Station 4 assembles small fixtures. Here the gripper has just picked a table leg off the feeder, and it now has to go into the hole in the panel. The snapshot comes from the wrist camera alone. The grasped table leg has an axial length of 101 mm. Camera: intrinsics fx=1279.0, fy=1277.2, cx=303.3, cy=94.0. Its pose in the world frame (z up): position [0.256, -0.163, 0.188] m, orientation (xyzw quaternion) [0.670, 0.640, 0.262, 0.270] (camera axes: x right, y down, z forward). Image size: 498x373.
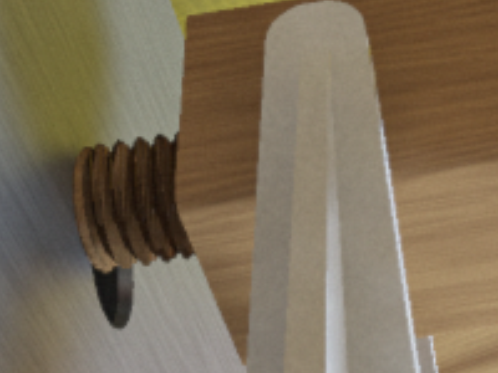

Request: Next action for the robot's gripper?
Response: Shift the table leg 7.0 mm toward the bottom of the picture and 6.2 mm away from the viewer. Then guide it straight in.

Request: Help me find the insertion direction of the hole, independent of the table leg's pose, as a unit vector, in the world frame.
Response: [0.17, -0.99, 0.00]

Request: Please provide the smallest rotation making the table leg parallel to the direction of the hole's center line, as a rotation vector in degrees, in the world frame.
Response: [1, 0, 0]

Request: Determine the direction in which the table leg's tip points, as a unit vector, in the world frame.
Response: [0.16, -0.99, 0.02]

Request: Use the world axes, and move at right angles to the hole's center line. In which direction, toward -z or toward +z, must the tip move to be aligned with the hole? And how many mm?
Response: 1.2 mm +z

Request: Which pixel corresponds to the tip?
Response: (92,209)

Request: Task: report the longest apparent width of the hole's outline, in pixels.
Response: 134

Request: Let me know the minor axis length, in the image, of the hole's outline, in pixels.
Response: 41

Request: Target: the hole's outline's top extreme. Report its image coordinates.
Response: (104,196)

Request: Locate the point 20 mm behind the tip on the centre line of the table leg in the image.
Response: (250,184)

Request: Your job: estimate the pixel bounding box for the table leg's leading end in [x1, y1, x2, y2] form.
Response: [71, 151, 110, 267]

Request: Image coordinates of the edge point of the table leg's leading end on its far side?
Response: (109,208)

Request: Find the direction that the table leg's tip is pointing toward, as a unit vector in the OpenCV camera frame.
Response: [-0.98, 0.16, 0.12]

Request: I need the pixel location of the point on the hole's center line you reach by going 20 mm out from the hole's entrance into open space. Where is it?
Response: (265,240)

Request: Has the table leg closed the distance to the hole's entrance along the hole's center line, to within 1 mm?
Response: Yes

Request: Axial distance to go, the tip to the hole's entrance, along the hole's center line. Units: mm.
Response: 0.3 mm

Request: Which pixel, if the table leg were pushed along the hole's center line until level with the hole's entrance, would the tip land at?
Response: (90,209)

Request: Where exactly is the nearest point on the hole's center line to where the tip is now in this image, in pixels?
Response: (114,262)
